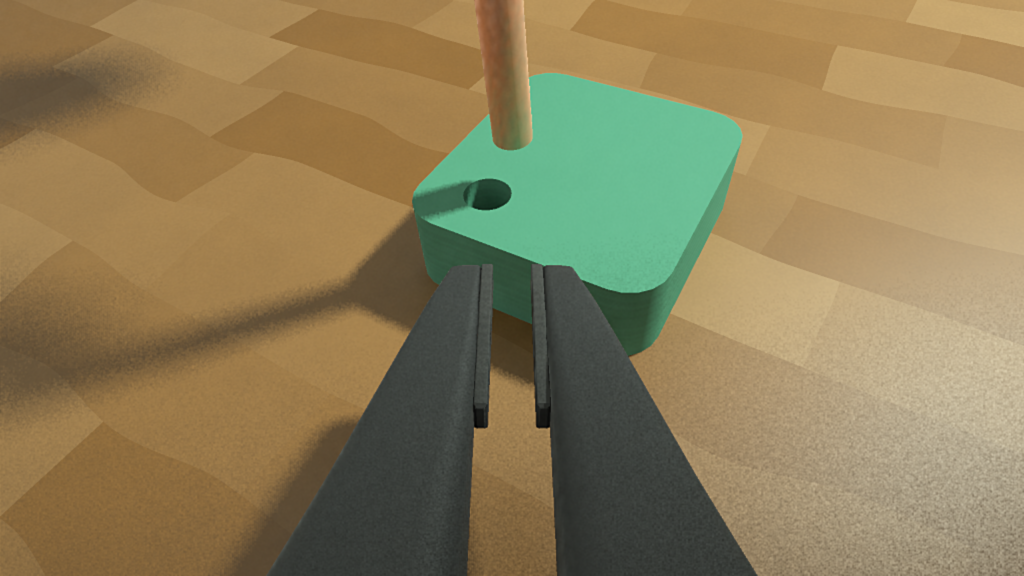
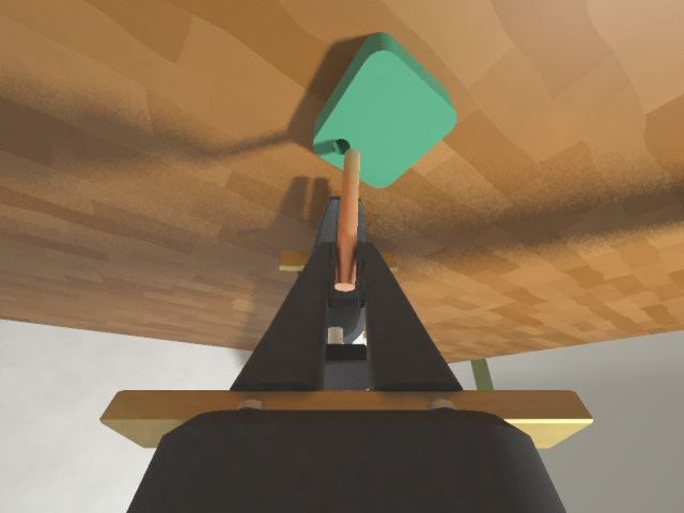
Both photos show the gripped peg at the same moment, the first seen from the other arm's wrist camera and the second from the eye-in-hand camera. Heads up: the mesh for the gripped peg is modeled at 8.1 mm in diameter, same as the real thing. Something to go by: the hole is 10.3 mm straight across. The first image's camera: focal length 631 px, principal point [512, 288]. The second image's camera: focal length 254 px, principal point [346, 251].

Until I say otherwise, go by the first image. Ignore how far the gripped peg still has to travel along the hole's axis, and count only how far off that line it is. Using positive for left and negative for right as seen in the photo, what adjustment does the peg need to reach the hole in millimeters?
+6.0 mm
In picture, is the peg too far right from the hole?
Yes
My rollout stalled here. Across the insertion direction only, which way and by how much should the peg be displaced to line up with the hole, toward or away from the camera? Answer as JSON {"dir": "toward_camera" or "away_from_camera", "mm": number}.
{"dir": "toward_camera", "mm": 3.5}
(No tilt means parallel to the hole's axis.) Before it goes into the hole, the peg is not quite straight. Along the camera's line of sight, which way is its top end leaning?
Toward the camera
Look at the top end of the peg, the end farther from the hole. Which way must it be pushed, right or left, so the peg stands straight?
Right
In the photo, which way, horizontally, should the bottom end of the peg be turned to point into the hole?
Left
